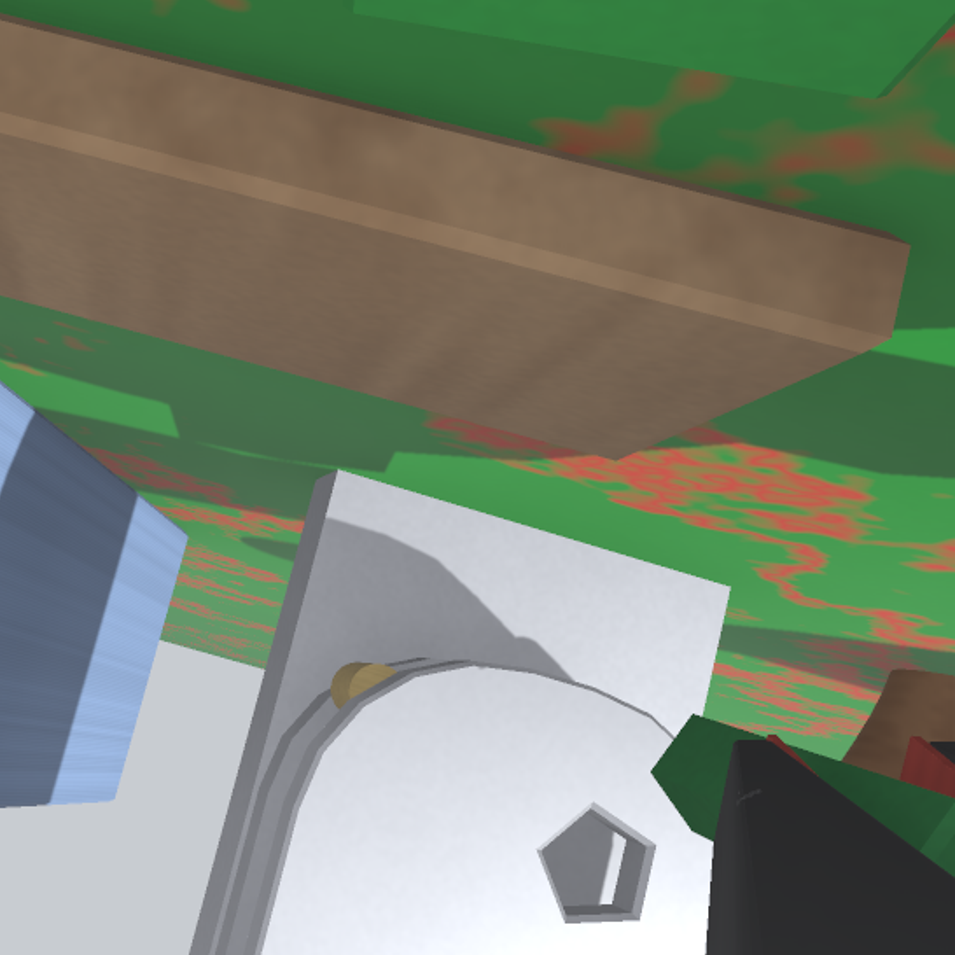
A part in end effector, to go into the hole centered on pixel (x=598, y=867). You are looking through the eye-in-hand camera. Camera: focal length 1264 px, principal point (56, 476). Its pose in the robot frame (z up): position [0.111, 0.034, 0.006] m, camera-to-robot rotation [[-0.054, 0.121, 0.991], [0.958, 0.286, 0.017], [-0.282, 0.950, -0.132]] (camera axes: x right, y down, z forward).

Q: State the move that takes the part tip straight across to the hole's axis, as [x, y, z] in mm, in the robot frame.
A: [0.0, -0.7, 9.5]
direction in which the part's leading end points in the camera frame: [-0.02, 0.02, 1.00]
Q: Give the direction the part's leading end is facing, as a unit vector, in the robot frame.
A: [0.99, 0.00, -0.11]
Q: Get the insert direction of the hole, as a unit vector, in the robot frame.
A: [1.00, 0.00, 0.00]
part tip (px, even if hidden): (707, 771)
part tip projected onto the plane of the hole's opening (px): (632, 756)
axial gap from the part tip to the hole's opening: 11.1 mm
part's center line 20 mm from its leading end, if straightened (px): (897, 807)
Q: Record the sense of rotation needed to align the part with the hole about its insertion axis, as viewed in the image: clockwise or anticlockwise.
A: clockwise
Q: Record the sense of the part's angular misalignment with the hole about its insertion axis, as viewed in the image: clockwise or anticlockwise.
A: anticlockwise
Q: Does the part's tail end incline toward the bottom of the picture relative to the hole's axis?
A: yes
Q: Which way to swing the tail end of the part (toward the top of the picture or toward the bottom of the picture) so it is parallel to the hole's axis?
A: up
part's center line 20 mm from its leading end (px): (889, 844)
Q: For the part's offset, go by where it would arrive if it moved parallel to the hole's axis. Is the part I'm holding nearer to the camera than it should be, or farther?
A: It's farther than it should be.
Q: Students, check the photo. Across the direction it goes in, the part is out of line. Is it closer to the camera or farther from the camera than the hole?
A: Farther
